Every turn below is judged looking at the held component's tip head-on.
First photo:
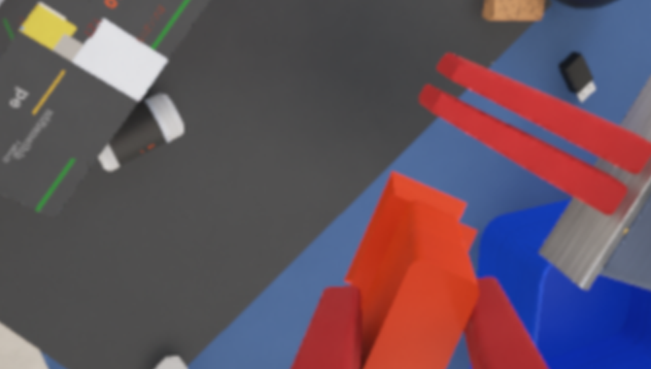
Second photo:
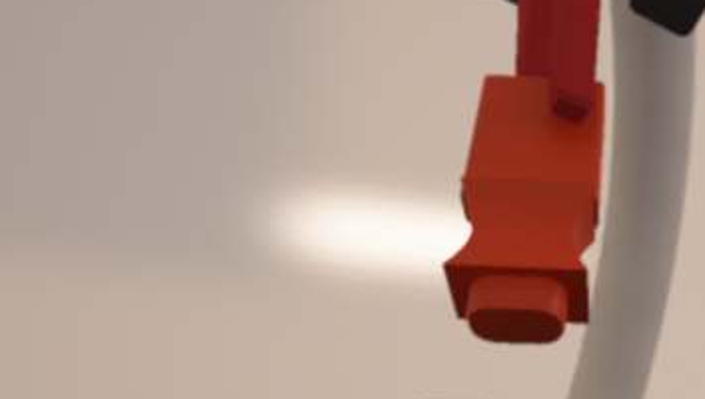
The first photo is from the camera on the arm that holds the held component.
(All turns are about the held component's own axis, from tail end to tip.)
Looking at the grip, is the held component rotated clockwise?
no
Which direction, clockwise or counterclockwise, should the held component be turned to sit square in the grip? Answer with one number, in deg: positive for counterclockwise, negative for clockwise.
-27
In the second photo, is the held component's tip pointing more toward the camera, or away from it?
toward
